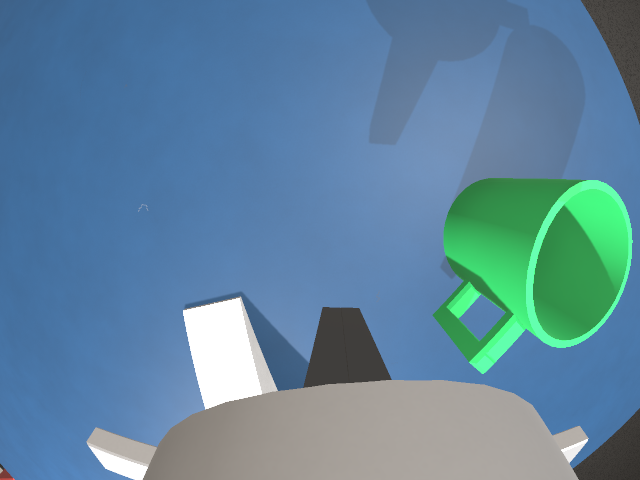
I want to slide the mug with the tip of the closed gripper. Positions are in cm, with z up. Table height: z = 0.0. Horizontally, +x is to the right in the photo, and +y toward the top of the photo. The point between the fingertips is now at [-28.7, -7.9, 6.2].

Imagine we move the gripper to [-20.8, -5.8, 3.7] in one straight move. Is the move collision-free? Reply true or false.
false

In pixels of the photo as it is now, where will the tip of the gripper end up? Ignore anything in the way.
[491, 249]

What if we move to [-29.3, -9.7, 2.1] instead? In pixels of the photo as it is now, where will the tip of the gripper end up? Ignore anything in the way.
[324, 314]

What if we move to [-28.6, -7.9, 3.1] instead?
[339, 289]

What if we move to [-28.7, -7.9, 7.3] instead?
[341, 326]

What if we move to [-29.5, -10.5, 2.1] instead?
[321, 327]
